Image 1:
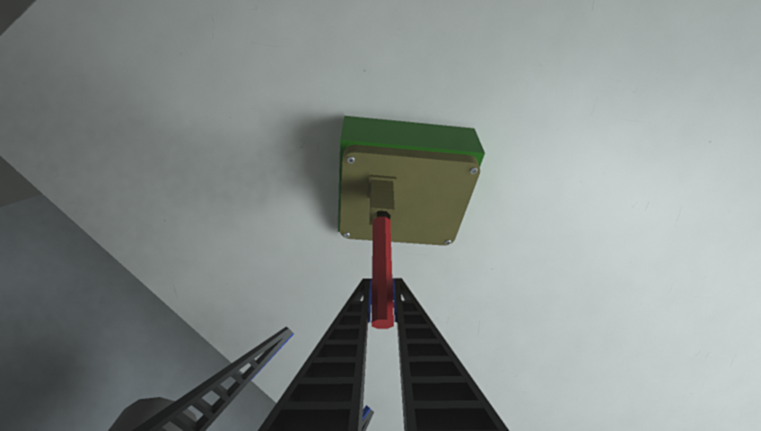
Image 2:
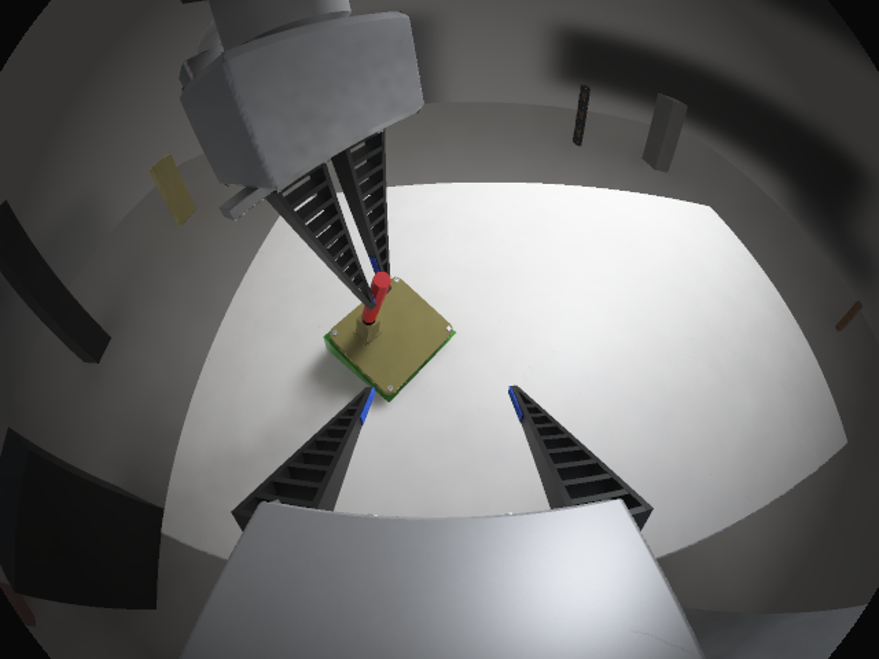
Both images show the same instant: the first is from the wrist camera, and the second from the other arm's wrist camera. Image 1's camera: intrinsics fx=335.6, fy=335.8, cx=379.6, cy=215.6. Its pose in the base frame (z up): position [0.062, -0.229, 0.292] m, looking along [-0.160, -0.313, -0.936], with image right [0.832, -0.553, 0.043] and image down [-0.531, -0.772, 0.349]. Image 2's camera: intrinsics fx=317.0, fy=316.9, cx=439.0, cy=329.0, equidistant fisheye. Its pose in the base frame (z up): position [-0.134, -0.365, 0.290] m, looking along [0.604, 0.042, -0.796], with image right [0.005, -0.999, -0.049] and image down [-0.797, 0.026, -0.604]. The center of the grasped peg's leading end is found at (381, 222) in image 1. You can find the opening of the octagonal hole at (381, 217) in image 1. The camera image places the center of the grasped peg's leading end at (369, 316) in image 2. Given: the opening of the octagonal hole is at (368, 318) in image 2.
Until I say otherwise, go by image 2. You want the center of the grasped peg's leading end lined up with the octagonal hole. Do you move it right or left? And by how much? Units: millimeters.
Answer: 0.0 mm

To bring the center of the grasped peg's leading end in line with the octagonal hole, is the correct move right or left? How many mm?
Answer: 0.0 mm

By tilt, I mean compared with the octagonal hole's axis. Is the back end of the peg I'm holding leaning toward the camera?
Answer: Yes.

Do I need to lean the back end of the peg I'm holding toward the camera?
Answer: No.
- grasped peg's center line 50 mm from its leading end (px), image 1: (382, 295)
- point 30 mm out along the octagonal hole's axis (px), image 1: (381, 253)
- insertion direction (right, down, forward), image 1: [0.00, -0.68, 0.73]
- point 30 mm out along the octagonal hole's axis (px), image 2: (370, 302)
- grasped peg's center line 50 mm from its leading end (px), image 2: (378, 290)
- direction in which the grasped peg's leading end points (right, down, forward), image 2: [-0.33, 0.31, 0.89]
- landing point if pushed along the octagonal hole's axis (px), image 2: (368, 318)
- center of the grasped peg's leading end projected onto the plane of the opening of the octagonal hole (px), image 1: (381, 217)

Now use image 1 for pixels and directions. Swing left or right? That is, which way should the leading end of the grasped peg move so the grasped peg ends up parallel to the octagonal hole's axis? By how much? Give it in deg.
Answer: 0°
